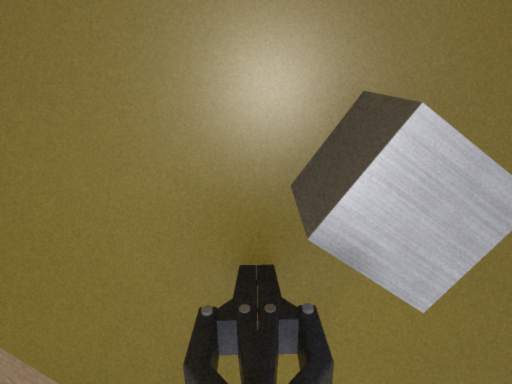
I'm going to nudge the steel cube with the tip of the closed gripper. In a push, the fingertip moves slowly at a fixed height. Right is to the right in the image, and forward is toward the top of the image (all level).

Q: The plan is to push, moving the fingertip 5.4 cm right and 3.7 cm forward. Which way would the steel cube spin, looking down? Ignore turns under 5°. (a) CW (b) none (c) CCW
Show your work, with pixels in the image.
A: The push goes from [256, 279] to [369, 213].
In the image, it goes mostly right.
The center of mass is at [390, 191]. Projected to the push's height, it's at [371, 174].
The push's line passes below the center of mass.
Pushing right, below the center of mass, turns it counterclockwise.
Answer: c

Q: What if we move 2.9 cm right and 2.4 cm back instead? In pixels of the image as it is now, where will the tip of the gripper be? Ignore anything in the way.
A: [310, 316]

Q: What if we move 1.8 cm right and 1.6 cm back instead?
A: [291, 305]

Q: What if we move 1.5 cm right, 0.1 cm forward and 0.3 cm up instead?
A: [285, 281]

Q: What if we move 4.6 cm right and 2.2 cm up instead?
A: [359, 308]
